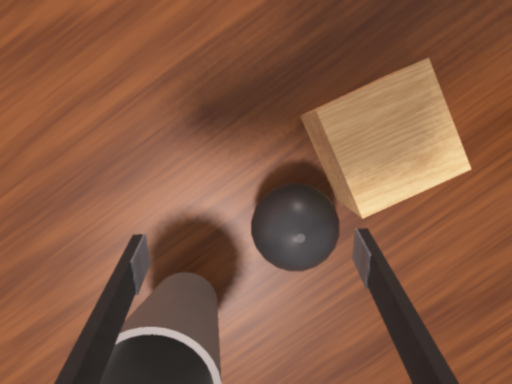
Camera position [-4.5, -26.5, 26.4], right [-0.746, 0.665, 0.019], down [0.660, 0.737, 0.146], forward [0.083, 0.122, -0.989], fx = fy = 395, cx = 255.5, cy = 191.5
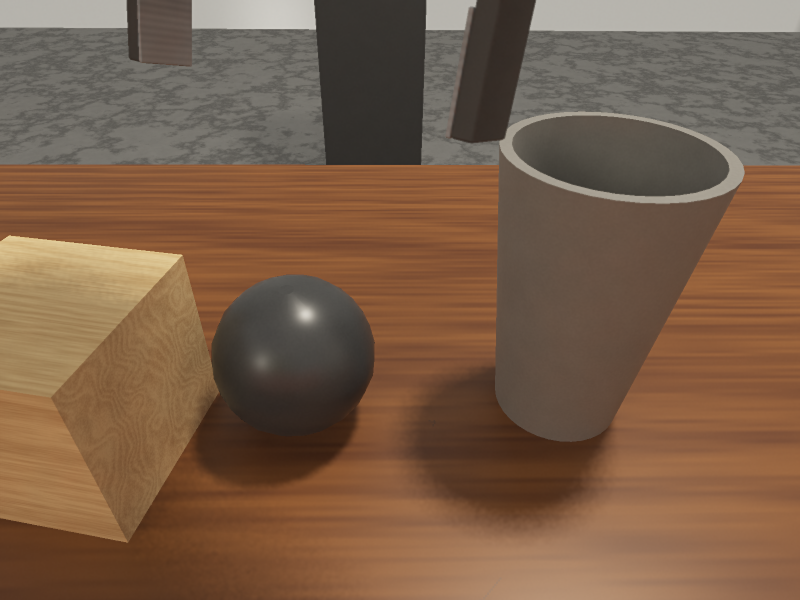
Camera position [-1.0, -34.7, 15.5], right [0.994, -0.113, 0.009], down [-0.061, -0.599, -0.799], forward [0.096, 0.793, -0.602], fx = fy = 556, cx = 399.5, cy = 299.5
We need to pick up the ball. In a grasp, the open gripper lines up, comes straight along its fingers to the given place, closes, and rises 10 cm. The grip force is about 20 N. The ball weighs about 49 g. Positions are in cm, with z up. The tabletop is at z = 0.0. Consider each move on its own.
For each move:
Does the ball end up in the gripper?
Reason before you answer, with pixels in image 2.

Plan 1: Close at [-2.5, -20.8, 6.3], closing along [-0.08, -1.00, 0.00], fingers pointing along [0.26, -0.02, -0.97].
Open fingertips: [306, 210] and [273, 360]
Their height above the table: 6.3 cm
Way in: clear.
Between the pads: nothing. They close 0.8 cm short of it.
Answer: No.

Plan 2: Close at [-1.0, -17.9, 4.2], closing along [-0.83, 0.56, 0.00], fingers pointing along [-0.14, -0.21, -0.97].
Open fingertips: [261, 247] and [441, 303]
Their height above the table: 4.2 cm
Way in: clear.
Between the pads: nothing. They close 0.5 cm short of it.
Answer: No.
